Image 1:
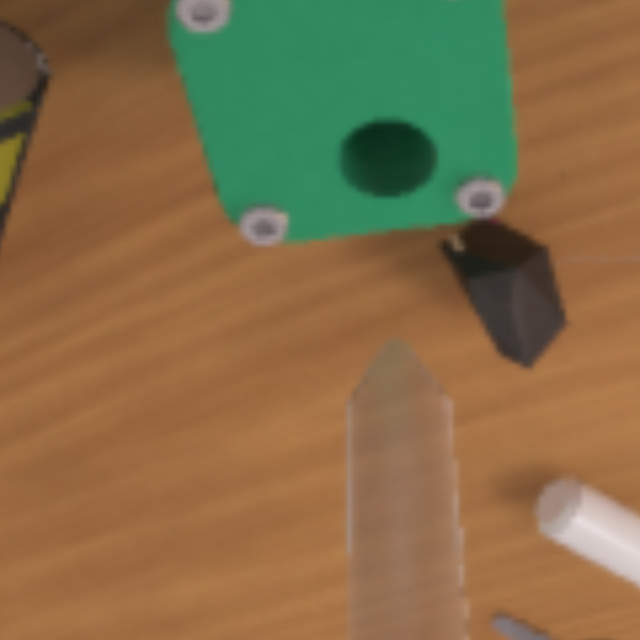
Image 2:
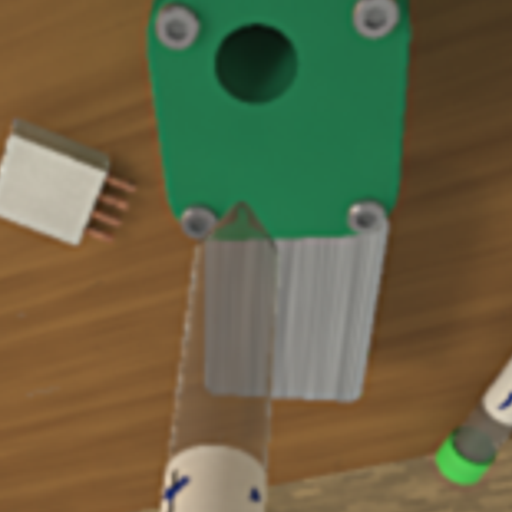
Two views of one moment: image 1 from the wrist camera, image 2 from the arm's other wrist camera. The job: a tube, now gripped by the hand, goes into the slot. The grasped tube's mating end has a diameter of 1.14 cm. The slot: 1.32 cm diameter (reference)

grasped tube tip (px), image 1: (395, 347)
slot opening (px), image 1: (387, 159)
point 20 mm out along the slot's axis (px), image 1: (391, 251)
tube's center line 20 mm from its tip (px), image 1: (401, 477)
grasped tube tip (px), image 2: (241, 210)
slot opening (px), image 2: (256, 65)
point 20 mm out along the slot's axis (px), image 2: (248, 141)
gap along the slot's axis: 37 mm
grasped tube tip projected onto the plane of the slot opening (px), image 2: (256, 60)
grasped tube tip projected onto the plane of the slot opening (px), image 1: (387, 163)
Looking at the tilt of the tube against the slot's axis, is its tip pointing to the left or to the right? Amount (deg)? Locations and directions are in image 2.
0.1 degrees left
